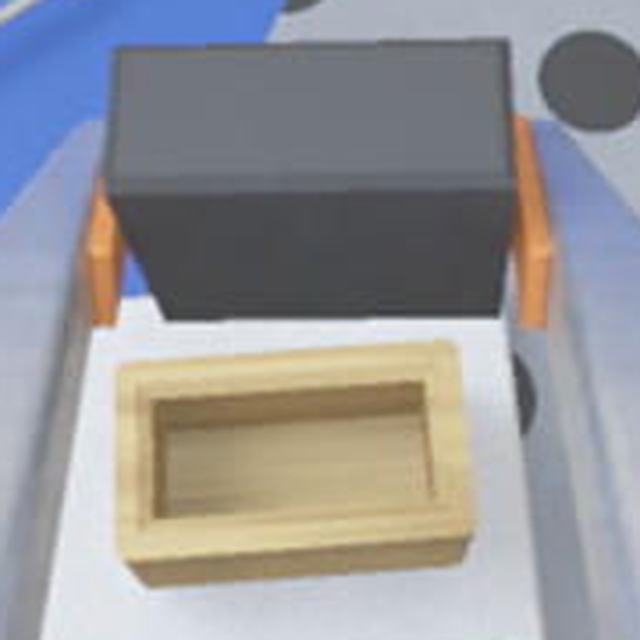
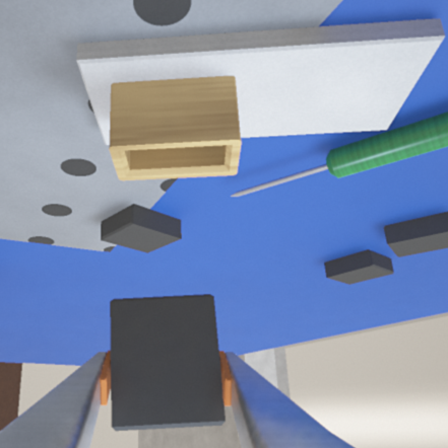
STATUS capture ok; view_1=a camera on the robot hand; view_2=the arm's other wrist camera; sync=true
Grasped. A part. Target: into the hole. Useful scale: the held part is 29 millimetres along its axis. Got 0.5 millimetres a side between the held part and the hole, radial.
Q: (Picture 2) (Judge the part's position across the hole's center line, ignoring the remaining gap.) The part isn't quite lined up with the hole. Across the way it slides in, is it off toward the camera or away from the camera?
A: away

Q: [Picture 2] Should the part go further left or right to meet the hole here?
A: right

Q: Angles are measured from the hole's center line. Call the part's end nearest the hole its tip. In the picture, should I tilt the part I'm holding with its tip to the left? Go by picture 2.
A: No
